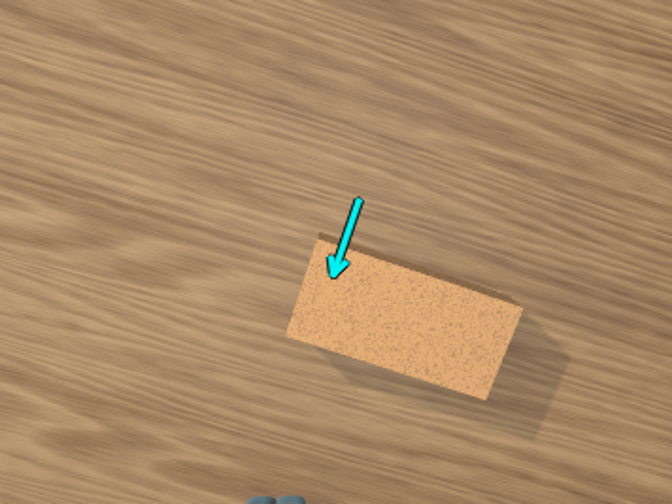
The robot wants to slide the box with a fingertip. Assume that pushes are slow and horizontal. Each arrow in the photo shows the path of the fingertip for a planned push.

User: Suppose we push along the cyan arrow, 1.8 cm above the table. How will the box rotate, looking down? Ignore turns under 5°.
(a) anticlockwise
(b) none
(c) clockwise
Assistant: a
